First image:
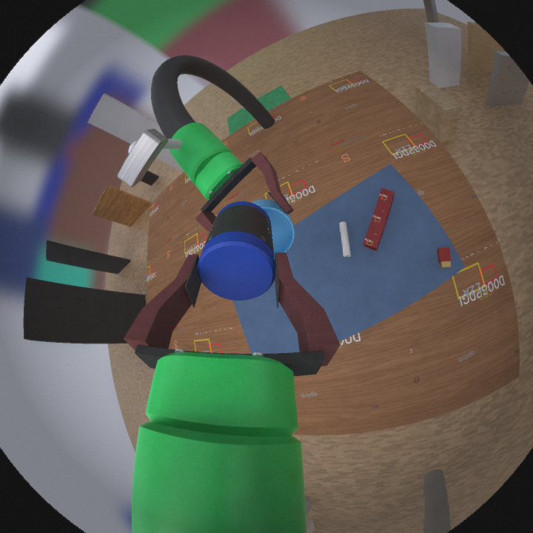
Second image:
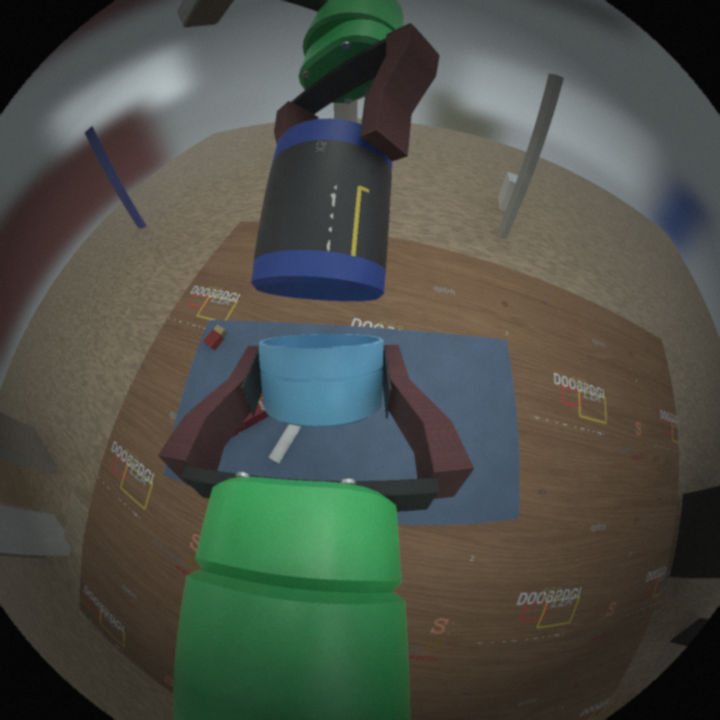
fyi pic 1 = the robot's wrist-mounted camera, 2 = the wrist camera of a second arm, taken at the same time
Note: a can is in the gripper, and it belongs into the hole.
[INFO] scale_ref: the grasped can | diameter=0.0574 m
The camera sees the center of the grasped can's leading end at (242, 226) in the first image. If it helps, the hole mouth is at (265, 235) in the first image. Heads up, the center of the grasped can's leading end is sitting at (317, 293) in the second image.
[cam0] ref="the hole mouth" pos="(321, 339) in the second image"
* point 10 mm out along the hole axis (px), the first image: (265, 239)
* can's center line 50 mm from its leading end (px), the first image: (238, 256)
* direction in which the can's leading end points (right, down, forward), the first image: [-0.02, -0.64, 0.77]
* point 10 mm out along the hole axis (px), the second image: (320, 321)
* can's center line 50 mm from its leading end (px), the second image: (328, 191)
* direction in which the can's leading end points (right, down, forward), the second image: [-0.08, 0.99, 0.10]
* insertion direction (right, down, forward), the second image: [0.00, 0.98, 0.18]
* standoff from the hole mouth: 23.1 mm
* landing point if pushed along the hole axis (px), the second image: (317, 346)
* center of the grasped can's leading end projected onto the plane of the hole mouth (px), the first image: (244, 219)

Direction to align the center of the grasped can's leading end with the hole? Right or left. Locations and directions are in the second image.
right

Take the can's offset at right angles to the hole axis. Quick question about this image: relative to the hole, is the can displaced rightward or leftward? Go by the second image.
It's displaced leftward.

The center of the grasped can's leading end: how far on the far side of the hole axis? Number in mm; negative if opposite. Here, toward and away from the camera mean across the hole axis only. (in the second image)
-30.8

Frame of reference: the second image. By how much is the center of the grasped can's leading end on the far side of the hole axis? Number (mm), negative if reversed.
-30.8

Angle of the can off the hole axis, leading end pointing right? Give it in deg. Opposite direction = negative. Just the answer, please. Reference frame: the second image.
-5

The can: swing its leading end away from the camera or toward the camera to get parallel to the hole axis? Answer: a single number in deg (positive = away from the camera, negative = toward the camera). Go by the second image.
4

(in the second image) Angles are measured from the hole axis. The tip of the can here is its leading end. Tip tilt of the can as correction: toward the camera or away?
As correction, the tip should be tilted 4° away from the camera.
